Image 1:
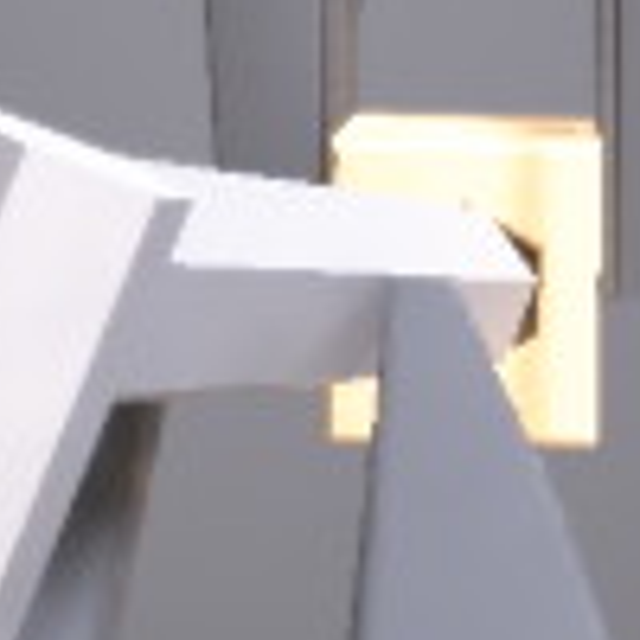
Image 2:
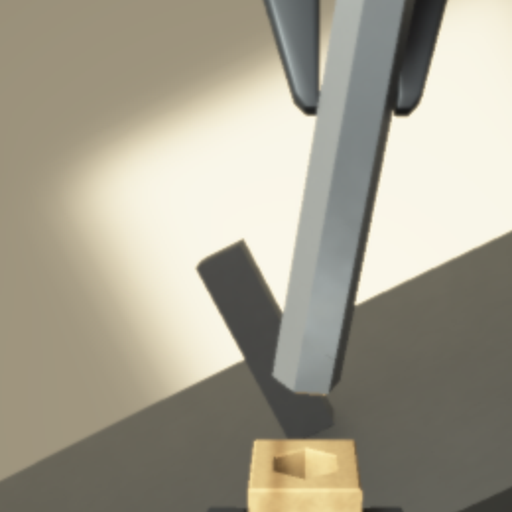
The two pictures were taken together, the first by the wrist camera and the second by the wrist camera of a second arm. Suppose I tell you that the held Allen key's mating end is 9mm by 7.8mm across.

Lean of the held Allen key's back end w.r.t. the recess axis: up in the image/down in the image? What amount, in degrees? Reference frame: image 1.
Up, 6°
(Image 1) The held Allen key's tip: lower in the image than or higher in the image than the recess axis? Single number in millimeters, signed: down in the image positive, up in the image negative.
-1
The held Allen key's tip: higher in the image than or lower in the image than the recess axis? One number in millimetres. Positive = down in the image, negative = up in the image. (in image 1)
-1
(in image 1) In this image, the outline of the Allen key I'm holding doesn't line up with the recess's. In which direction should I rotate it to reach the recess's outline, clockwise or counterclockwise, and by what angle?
Counterclockwise, 21°.
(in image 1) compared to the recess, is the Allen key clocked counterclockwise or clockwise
clockwise
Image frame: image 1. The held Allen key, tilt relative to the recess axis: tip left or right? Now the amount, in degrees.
Right, 9°
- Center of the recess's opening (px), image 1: (462, 293)
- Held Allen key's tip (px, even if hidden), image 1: (453, 292)
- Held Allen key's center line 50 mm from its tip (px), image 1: (207, 286)
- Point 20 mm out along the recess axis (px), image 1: (450, 337)
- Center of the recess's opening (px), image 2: (305, 462)
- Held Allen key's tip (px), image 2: (305, 382)
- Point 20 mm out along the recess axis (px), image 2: (305, 323)
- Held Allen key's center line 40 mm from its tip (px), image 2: (361, 78)
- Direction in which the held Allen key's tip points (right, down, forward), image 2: [-0.16, 0.87, 0.46]
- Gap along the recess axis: 12 mm
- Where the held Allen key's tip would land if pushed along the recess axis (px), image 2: (305, 467)
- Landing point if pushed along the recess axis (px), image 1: (461, 268)
